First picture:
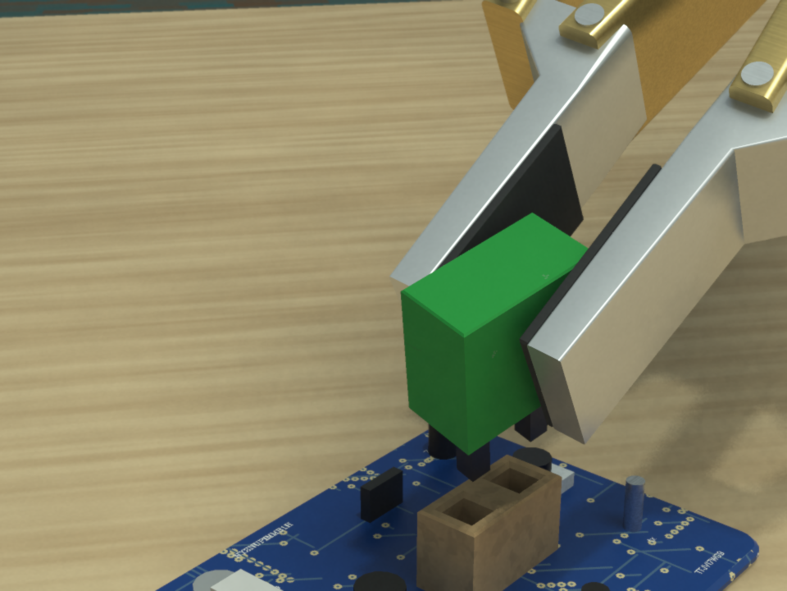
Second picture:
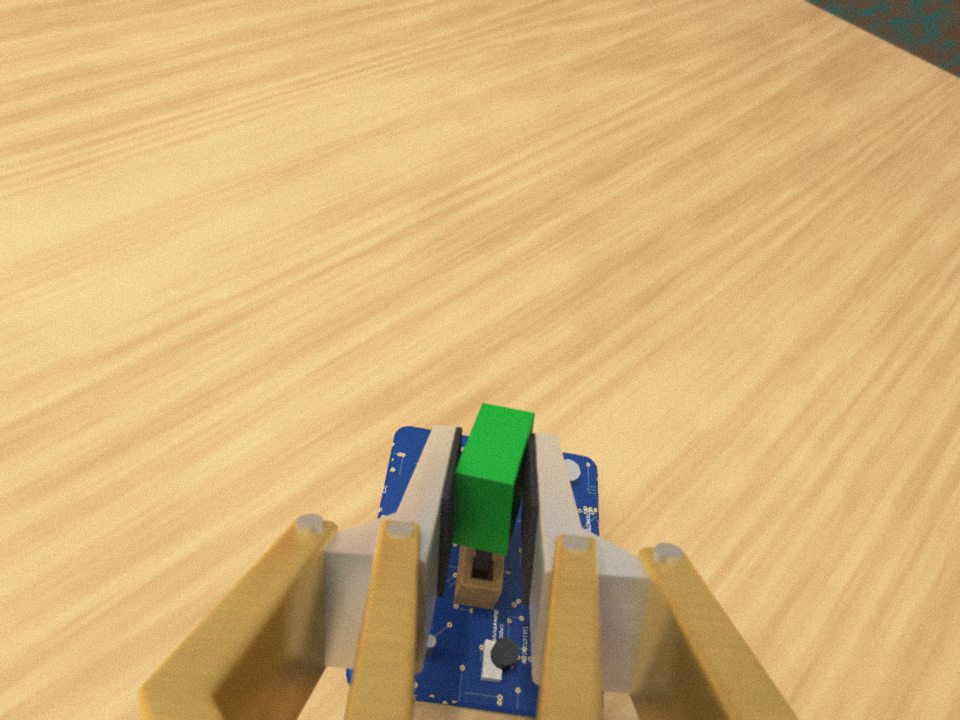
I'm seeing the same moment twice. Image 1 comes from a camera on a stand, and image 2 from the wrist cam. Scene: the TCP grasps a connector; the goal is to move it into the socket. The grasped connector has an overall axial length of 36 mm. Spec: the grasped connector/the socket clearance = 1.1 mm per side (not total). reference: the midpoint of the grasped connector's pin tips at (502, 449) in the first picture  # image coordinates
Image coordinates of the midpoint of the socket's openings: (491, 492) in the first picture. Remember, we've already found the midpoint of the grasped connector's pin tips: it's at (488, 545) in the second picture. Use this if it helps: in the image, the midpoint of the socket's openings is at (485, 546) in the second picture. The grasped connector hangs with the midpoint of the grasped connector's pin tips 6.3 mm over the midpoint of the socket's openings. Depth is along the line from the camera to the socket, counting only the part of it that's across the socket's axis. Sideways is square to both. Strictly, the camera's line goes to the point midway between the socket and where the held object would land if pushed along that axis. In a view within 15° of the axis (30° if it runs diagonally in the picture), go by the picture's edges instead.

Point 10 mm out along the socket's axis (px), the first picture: (493, 434)
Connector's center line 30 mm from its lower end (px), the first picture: (500, 302)
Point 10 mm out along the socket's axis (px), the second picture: (492, 529)
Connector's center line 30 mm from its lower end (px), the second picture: (495, 459)
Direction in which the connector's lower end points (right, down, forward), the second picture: [-0.04, 0.82, 0.57]
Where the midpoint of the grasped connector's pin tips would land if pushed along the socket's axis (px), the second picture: (484, 555)
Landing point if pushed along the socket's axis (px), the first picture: (501, 485)
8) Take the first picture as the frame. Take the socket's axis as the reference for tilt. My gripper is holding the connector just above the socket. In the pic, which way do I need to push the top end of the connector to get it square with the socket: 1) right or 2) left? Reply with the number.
1
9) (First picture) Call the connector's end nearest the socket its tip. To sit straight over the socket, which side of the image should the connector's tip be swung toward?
Left
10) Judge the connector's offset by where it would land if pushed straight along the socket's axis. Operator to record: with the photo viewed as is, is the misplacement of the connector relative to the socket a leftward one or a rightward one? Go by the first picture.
Rightward
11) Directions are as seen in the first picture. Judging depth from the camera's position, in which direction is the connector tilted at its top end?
Toward the camera's position
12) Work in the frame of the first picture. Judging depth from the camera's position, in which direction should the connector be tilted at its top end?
Away from the camera's position
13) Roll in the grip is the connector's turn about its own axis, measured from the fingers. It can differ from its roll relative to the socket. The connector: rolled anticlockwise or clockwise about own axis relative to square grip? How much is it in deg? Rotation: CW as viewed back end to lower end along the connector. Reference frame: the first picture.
Clockwise, 10°
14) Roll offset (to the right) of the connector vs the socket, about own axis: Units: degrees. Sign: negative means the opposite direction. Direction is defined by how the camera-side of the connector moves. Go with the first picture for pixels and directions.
-11
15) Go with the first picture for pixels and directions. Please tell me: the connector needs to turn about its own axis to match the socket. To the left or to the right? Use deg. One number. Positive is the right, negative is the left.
11
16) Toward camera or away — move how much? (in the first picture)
2 mm toward the camera.
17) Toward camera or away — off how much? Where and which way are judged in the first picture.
2 mm away from the camera.
